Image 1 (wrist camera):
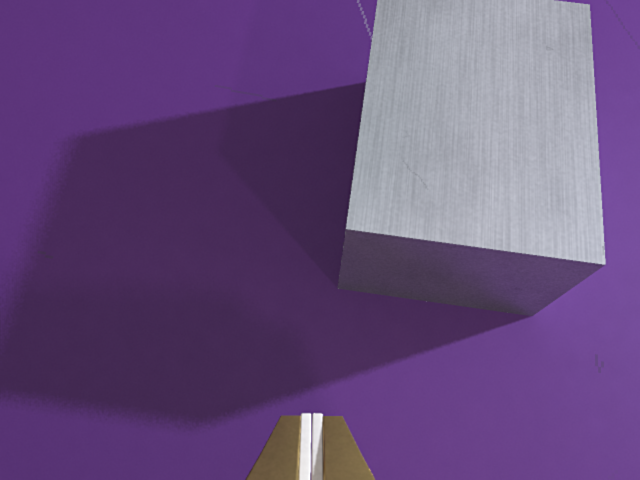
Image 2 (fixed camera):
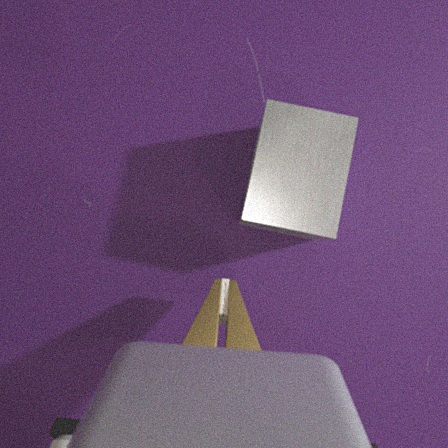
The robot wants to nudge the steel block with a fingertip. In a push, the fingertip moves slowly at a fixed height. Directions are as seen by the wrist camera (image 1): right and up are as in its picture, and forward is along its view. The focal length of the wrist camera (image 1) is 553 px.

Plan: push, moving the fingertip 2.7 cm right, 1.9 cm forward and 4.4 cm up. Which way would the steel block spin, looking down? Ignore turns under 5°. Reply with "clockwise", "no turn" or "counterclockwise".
no turn
